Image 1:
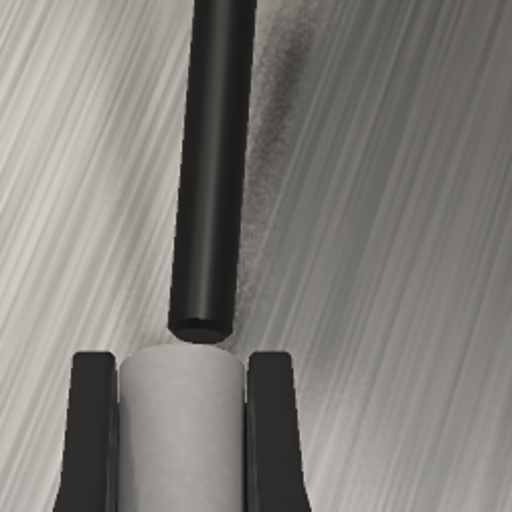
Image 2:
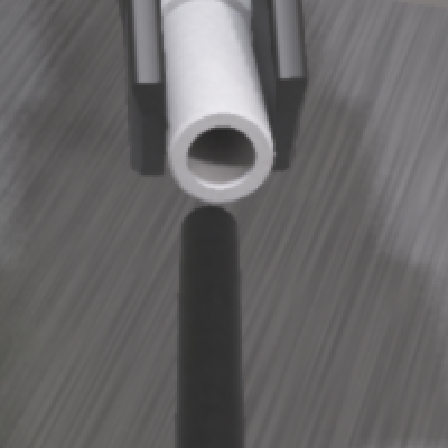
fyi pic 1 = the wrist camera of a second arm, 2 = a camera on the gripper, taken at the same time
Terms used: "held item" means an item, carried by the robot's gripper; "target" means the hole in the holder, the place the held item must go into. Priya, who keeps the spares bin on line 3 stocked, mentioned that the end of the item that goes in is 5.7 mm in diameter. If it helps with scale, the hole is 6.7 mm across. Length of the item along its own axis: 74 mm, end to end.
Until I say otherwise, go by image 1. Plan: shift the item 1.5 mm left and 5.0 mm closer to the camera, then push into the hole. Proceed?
No. Swing the item's rear end 4.4 deg left and 5.2 deg farther from the camera, pivoting on its tip. Then make that move, and guide it straight in.
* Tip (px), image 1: (199, 336)
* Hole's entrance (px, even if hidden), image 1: (182, 366)
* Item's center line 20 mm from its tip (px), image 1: (216, 121)
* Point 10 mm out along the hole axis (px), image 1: (182, 255)
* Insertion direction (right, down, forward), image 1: [0.00, 0.93, -0.36]
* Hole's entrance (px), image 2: (221, 158)
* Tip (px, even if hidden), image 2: (209, 229)
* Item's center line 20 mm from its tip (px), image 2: (209, 329)
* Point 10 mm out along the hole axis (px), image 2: (230, 211)
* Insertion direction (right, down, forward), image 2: [-0.08, -0.66, 0.75]
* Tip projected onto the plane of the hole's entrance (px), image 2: (206, 204)
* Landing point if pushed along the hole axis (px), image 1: (199, 388)
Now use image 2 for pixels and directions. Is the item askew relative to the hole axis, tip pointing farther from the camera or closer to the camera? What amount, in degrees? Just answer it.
5.8 deg farther
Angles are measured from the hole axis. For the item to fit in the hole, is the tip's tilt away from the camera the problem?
Yes
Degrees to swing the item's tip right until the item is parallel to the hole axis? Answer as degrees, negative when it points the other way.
-3.6
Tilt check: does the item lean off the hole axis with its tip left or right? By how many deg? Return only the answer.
3.6 deg right
